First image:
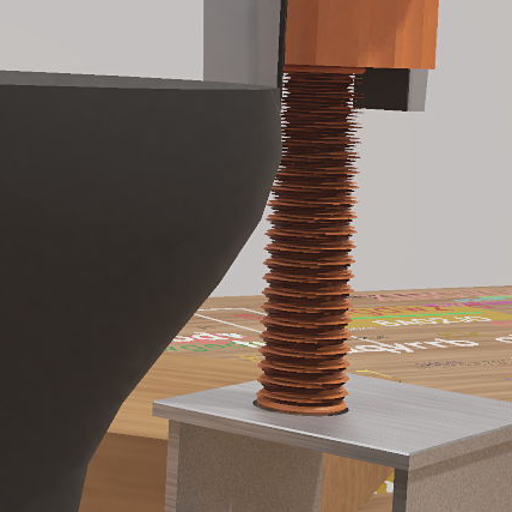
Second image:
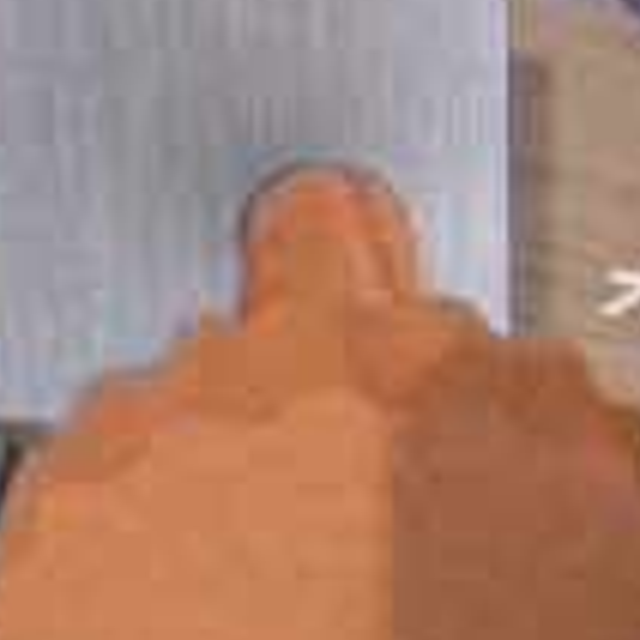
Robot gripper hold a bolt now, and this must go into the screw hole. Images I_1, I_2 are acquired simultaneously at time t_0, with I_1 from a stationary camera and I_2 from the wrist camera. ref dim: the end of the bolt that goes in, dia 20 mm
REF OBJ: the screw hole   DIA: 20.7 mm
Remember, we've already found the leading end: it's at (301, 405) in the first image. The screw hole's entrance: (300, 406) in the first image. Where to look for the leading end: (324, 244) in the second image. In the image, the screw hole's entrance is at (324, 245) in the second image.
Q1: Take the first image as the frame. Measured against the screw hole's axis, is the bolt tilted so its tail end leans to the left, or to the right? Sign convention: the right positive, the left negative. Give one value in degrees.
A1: 0
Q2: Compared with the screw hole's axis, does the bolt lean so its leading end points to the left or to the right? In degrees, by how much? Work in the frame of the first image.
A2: 0 degrees
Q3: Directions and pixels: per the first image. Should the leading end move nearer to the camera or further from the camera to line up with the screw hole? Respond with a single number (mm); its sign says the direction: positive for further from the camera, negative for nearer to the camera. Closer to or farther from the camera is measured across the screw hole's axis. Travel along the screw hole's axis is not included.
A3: 0.1
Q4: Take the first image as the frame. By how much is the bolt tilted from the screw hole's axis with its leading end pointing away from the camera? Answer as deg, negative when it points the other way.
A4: 0
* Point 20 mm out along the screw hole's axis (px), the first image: (305, 314)
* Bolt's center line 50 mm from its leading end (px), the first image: (313, 175)
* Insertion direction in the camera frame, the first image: [-0.04, 1.00, 0.08]
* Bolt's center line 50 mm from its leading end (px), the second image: (337, 442)
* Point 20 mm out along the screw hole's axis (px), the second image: (327, 309)
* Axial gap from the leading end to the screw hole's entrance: 0.2 mm
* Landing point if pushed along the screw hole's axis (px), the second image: (324, 243)
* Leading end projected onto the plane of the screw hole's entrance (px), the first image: (301, 406)
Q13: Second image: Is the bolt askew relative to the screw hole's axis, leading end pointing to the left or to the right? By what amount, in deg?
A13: 0 degrees
